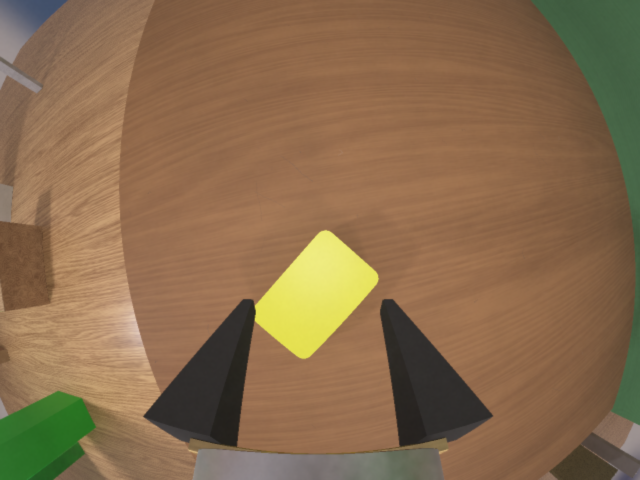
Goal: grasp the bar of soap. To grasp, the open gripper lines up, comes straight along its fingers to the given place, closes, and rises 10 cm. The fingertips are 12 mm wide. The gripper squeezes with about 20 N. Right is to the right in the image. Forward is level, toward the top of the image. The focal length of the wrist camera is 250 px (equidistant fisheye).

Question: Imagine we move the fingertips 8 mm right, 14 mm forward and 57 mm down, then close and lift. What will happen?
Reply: A finger hits the bar of soap on the way in.

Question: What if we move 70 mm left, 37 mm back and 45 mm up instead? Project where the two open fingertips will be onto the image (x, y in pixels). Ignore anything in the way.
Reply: (115, 377) and (235, 408)

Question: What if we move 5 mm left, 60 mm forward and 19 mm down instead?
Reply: (254, 203) and (365, 203)

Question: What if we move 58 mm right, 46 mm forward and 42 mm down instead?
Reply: (350, 229) and (439, 230)

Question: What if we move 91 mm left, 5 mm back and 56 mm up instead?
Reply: (66, 315) and (166, 342)
